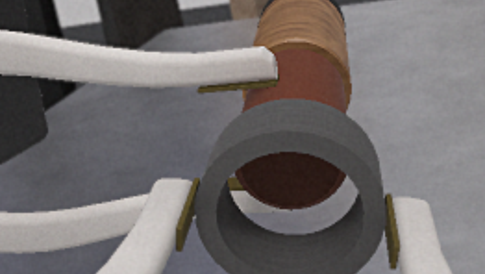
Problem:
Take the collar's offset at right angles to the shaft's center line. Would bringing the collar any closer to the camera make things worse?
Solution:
No
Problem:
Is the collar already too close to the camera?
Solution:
No
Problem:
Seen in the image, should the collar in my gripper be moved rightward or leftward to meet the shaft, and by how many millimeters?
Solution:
Leftward, 1.0 mm
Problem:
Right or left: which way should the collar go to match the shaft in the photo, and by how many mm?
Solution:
Left, 1.0 mm
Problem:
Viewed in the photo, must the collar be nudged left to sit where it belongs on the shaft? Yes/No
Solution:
Yes
